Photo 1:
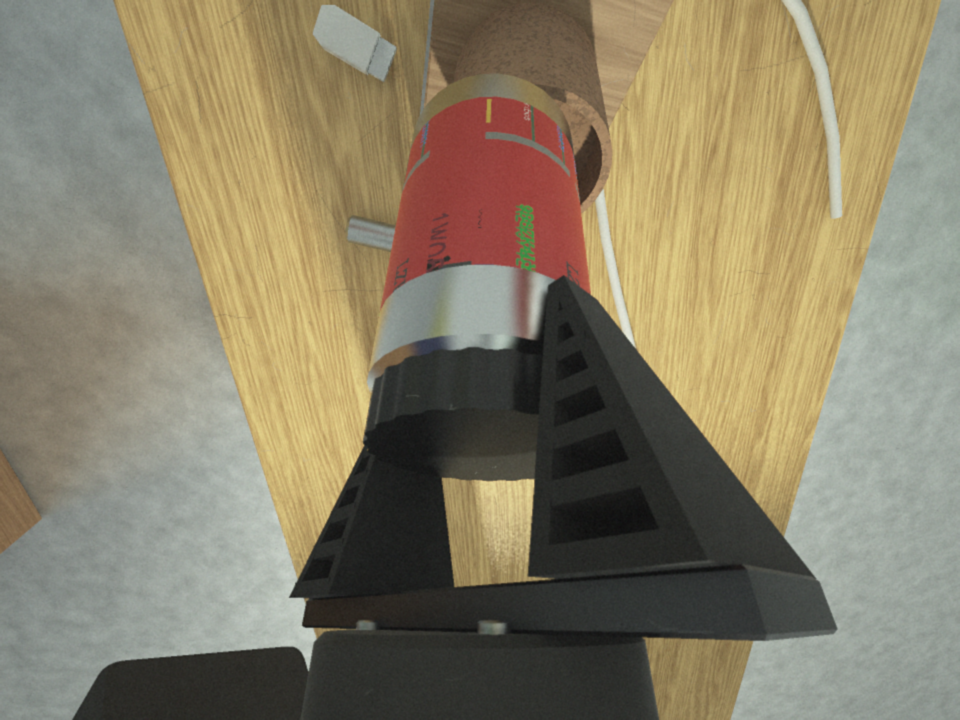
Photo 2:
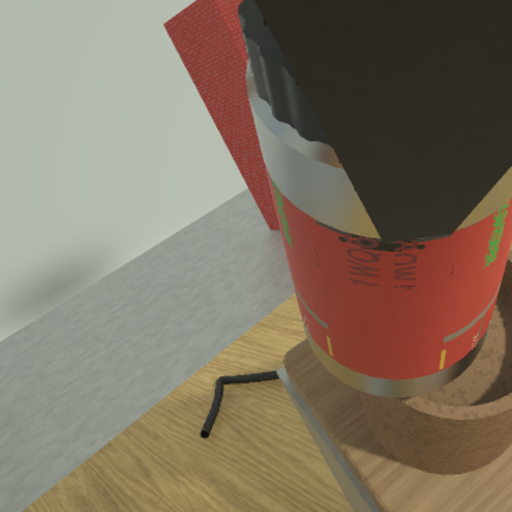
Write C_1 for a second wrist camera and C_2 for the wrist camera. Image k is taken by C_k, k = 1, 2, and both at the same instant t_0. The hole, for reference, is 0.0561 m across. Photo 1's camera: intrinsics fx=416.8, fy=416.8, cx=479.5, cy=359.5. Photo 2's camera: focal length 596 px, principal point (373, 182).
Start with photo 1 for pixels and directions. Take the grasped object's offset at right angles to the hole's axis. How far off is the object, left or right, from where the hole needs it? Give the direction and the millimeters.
12.7 mm left
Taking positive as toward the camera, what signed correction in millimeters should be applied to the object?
-13.3 mm
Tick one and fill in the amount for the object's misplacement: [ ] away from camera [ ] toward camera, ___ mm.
Toward camera, 13.3 mm
